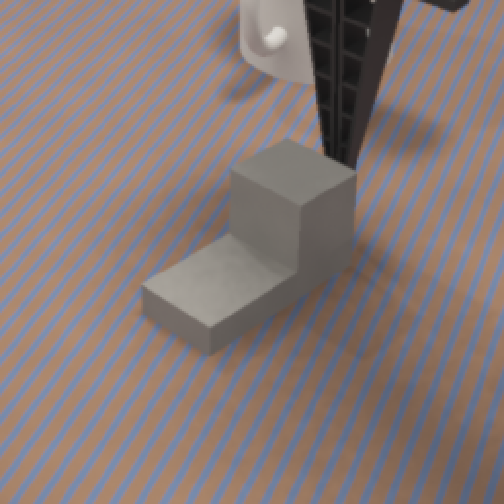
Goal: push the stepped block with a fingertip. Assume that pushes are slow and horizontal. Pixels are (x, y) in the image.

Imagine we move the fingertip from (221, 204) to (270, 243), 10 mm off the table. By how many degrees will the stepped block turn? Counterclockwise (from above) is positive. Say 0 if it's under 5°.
-10
